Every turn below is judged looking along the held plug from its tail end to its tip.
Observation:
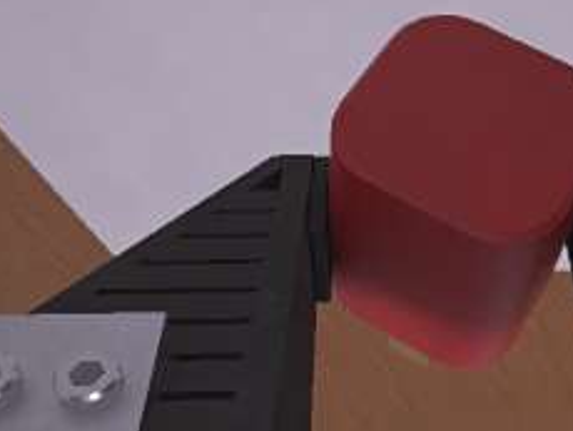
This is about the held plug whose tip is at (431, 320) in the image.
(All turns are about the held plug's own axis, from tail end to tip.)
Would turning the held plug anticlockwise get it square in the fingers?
yes
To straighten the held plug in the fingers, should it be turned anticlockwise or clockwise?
anticlockwise
